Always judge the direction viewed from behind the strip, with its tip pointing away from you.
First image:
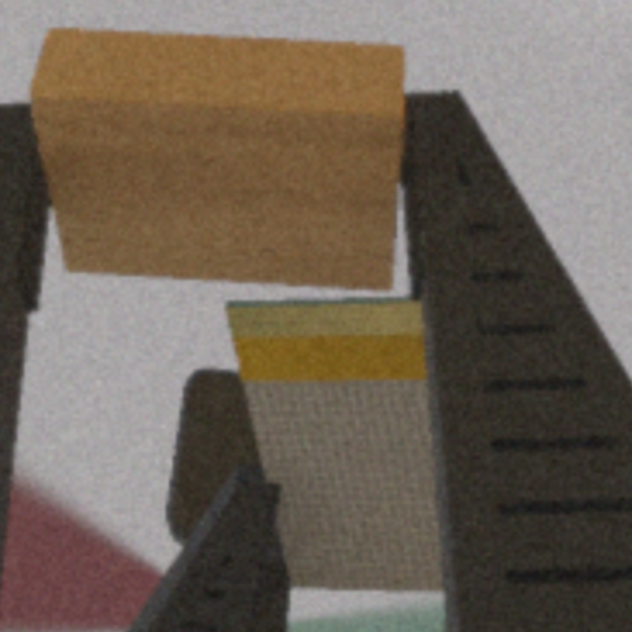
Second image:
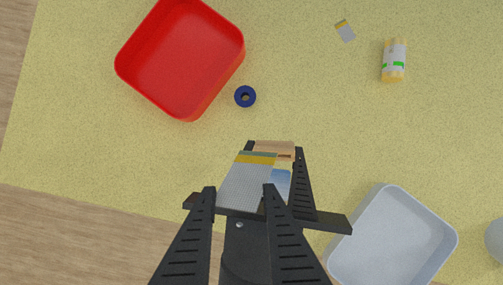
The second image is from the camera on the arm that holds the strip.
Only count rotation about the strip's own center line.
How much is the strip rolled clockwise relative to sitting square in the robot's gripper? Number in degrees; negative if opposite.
-10
